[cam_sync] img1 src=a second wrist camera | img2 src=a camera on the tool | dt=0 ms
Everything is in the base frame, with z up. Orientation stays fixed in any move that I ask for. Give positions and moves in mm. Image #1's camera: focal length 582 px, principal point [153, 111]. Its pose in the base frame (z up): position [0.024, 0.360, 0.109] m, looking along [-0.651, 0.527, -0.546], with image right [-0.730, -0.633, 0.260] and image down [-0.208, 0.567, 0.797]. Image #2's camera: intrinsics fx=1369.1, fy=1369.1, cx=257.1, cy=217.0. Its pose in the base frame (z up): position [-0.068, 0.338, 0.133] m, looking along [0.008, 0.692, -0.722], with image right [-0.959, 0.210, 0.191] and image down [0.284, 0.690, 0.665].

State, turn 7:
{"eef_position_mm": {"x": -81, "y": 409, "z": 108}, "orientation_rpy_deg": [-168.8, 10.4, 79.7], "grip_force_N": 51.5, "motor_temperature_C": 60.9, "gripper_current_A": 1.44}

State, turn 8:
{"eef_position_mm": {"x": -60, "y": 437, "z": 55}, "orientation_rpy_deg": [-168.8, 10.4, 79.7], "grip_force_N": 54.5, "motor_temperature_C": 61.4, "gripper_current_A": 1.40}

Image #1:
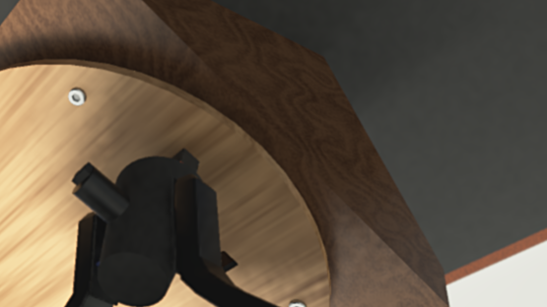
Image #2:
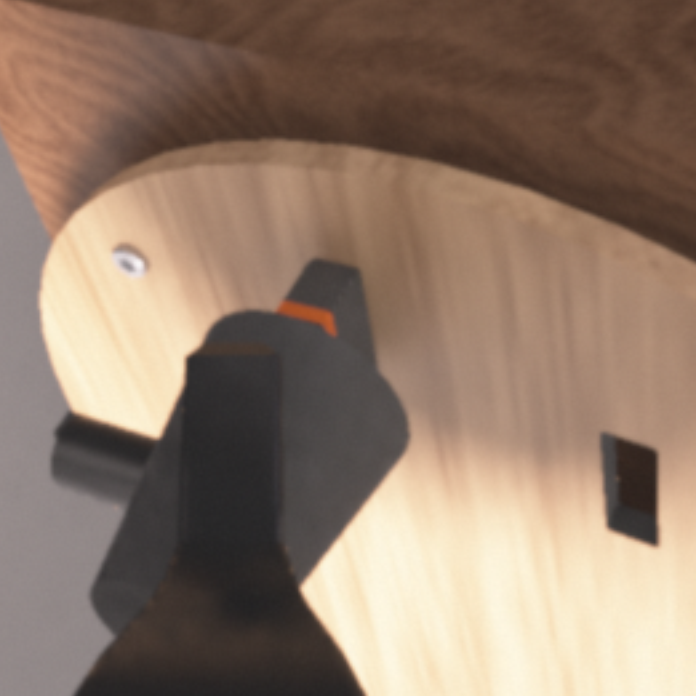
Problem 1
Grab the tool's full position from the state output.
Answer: {"x": -60, "y": 437, "z": 55}

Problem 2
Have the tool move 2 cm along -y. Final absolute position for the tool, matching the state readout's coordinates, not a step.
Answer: {"x": -60, "y": 417, "z": 55}

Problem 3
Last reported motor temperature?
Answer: 61.4 C
